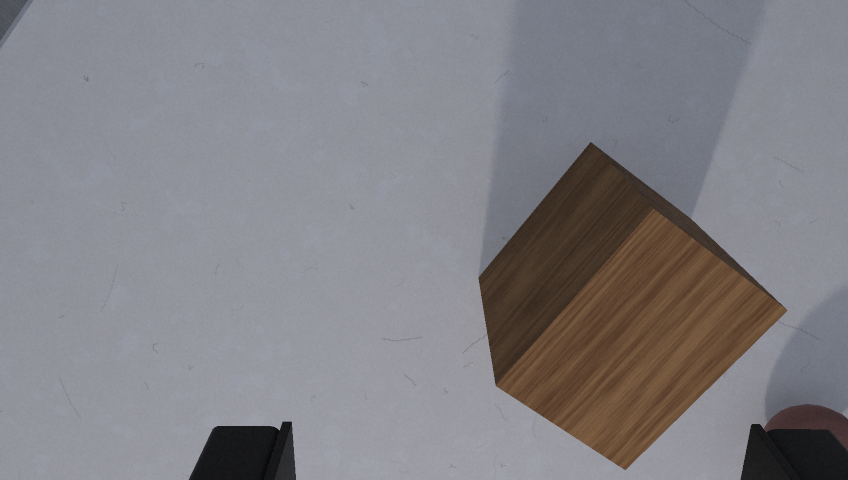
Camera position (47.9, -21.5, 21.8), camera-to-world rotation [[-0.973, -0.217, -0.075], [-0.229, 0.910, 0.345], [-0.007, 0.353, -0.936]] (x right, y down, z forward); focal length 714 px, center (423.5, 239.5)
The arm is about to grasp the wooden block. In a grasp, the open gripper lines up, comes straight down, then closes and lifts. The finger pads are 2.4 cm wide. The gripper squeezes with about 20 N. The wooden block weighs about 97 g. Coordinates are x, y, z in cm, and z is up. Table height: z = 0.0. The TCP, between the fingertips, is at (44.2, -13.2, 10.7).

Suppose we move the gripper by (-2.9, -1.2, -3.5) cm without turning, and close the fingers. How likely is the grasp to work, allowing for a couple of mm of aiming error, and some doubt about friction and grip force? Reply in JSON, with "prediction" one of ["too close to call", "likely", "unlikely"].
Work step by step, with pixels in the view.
Open fingertips: (453, 356) and (816, 358)
Their height above the table: 7.3 cm
Way in: clear.
Between the pads: nothing. They close 0.6 cm short of it.
Answer: {"prediction": "unlikely"}
